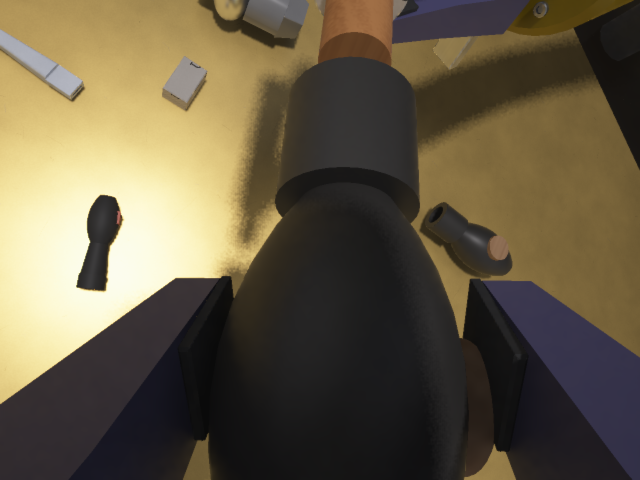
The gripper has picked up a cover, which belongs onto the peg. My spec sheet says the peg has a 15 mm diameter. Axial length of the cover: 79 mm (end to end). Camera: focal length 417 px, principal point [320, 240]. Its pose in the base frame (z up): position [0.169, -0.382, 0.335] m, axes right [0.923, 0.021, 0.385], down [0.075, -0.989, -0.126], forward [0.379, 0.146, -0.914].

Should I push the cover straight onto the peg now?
Yes. It's lined up and straight, so slide it straight on.
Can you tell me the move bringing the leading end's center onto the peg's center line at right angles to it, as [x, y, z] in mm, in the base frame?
[-0.1, 0.0, -0.1]
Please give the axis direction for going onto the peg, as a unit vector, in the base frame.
[0.18, 0.95, -0.24]
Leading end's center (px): [351, 107]
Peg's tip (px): [354, 64]
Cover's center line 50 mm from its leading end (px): [338, 378]
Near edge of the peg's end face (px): [356, 32]
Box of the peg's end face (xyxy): [318, 32, 391, 91]
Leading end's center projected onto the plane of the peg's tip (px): [354, 64]
